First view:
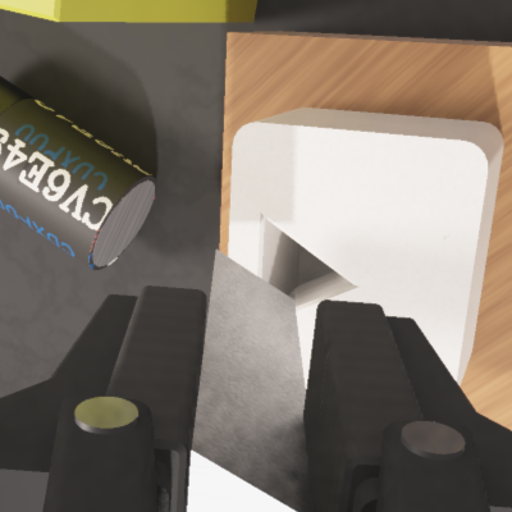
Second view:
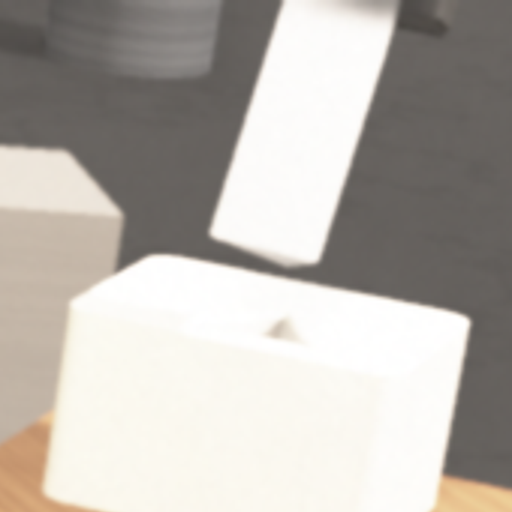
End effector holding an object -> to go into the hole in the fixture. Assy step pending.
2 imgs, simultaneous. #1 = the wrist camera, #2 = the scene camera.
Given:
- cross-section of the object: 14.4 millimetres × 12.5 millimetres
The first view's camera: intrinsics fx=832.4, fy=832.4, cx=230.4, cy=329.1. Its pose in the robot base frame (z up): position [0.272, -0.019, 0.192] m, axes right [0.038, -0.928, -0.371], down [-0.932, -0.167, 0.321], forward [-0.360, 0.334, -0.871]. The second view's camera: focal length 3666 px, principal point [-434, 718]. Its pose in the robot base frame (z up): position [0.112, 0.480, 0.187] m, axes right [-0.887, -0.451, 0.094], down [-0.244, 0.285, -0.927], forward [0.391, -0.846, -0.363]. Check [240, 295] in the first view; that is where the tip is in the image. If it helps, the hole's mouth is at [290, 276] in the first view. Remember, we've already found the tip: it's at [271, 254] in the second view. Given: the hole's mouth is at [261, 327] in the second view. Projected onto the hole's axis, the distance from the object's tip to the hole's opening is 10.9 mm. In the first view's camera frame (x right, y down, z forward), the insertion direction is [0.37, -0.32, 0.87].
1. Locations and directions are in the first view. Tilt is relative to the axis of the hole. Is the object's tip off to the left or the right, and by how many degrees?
The left, 20°
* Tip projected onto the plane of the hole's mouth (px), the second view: [257, 335]
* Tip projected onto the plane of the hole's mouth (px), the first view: [264, 276]

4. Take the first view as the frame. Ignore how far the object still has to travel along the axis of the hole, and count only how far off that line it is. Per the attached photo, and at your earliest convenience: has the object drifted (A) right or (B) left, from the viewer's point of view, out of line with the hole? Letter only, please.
B

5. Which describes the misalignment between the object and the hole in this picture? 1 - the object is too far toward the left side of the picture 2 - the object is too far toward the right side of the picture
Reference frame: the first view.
1
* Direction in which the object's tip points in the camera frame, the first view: [0.02, -0.41, 0.91]
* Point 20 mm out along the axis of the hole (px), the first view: [246, 313]
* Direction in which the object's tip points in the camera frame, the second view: [-0.29, 0.95, 0.06]

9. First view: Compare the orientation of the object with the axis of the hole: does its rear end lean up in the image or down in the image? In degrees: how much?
4° down

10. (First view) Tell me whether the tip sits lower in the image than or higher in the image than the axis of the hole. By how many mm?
0.6 mm lower
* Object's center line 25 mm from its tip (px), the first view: [237, 370]
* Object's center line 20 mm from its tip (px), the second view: [319, 105]

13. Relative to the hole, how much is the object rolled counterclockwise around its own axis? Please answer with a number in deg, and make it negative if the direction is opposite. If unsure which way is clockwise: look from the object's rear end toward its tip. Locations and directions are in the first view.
-3
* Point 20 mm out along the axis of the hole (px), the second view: [286, 178]

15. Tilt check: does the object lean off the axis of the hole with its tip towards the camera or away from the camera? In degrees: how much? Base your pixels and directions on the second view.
19° towards

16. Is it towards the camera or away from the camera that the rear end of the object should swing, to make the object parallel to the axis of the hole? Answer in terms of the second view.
Towards

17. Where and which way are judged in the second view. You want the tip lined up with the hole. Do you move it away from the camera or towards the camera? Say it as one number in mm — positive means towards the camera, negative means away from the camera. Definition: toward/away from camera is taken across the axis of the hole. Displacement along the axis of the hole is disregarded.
-4.5

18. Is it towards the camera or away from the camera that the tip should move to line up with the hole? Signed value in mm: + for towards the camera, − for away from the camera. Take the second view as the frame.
-4.5
